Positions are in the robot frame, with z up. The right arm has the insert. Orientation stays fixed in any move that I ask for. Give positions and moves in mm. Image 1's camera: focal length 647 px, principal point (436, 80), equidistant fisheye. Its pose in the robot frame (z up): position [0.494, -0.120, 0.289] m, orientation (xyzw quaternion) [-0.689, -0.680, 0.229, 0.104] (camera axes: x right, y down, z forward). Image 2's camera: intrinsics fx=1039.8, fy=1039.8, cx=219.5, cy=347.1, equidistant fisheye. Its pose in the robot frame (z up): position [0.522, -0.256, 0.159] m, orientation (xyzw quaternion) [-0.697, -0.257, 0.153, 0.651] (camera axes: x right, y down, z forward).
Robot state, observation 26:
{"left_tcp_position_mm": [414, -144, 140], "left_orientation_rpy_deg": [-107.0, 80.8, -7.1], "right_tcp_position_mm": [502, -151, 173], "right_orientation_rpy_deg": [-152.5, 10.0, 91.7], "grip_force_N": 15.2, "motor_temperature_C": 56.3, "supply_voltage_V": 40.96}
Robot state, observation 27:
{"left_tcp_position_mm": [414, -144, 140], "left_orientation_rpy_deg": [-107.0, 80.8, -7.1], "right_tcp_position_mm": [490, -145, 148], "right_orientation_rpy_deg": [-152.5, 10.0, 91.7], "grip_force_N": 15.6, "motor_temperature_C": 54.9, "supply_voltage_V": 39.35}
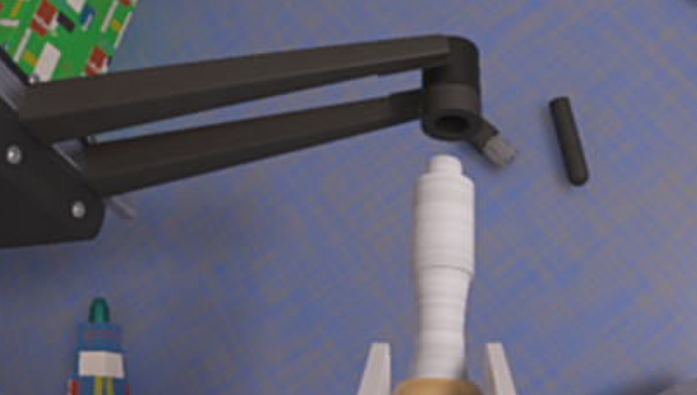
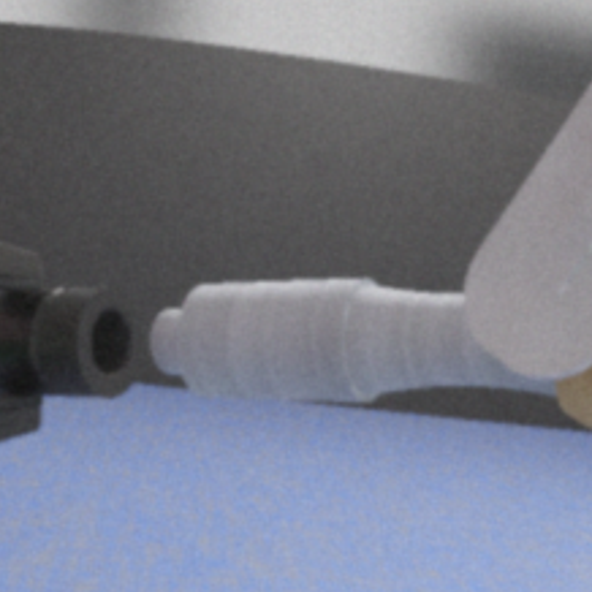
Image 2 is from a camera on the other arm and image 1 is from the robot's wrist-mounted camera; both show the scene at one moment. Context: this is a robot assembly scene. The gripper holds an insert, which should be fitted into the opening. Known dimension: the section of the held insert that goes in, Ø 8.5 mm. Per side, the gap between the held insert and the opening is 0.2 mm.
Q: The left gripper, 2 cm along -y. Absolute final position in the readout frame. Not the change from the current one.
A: [414, -164, 140]

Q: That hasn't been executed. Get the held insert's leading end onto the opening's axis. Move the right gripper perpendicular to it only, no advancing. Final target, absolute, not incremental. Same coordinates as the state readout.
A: [490, -143, 148]
